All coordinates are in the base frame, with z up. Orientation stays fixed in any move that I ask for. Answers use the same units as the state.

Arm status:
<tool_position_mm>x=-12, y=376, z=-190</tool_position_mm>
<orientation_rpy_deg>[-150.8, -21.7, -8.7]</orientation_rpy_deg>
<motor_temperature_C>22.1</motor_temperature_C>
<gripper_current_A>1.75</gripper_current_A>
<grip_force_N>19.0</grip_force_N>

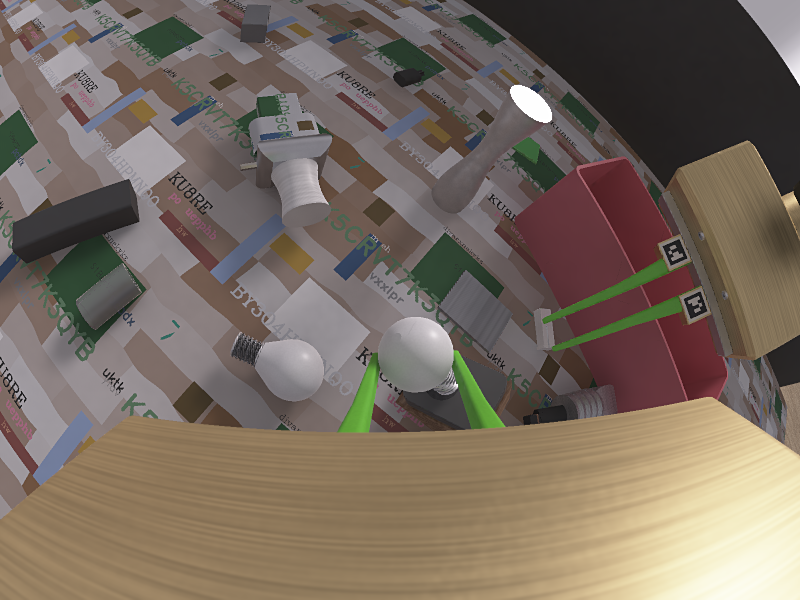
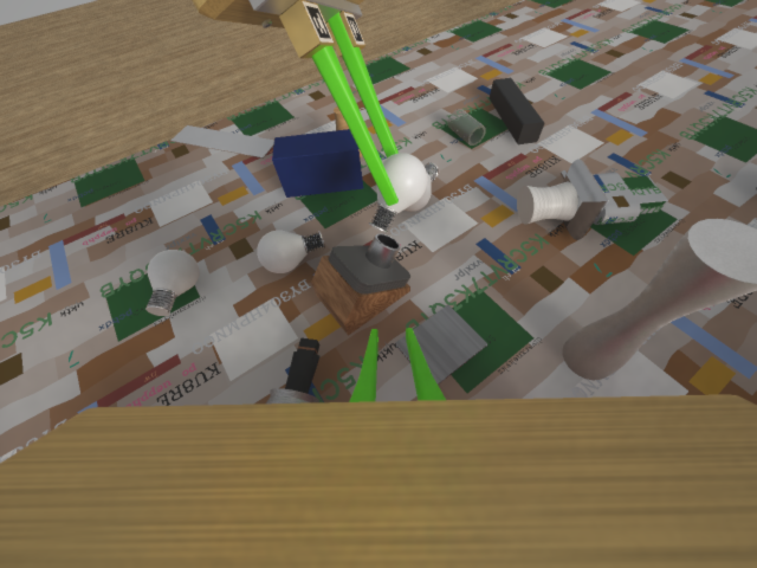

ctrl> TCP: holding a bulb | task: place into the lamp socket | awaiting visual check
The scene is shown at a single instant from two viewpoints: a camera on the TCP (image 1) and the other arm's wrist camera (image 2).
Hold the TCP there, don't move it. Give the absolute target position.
x=-12, y=376, z=-190
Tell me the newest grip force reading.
19.0 N
